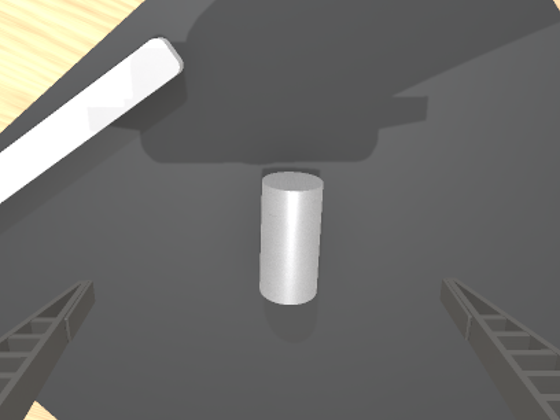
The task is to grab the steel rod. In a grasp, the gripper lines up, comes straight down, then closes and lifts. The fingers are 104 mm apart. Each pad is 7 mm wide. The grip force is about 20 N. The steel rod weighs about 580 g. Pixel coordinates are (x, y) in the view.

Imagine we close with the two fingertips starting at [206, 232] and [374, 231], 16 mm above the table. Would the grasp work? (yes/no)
yes
